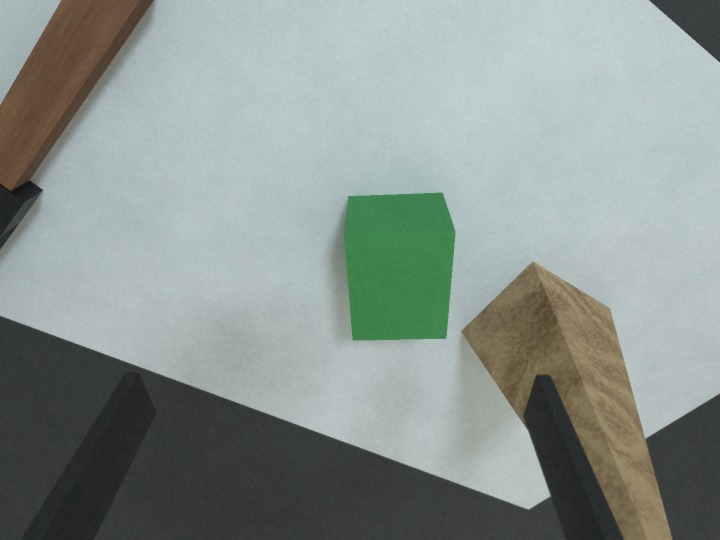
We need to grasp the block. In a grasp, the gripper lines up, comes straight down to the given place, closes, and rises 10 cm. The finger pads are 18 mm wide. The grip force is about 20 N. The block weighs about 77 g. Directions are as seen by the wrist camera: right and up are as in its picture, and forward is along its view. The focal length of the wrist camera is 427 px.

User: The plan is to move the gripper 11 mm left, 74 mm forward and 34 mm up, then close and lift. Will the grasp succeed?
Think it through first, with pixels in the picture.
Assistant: Open fingertips: [205, 270] and [438, 270]
Their height above the table: 21 mm
Way in: a finger hits the block at [446, 275].
Answer: No
